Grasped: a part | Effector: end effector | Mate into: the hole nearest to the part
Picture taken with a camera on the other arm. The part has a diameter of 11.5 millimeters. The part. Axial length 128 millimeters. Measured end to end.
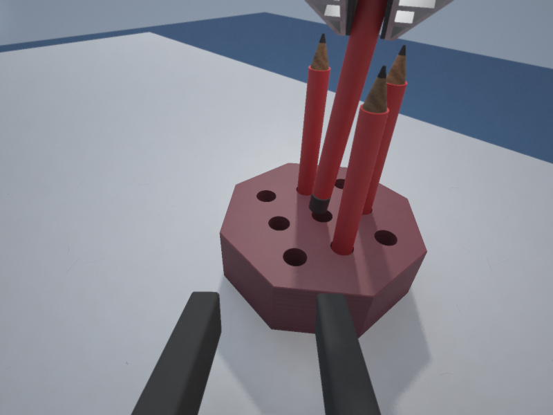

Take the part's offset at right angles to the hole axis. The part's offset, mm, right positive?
-3.3 mm

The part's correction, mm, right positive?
3.3 mm

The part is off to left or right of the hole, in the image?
Left

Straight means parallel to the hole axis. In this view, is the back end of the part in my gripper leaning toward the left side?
No

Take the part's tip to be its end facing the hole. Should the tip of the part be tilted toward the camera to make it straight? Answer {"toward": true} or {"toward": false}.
{"toward": true}

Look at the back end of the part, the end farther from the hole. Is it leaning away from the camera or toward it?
Toward it

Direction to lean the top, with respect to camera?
Away from the camera.
